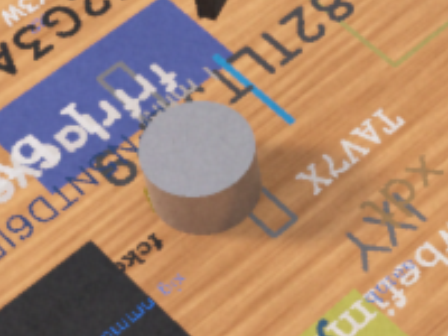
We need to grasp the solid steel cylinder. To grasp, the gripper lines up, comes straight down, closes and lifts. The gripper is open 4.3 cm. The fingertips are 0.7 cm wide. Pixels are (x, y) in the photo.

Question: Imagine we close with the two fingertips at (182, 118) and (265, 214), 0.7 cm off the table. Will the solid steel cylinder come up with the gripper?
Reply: Yes.
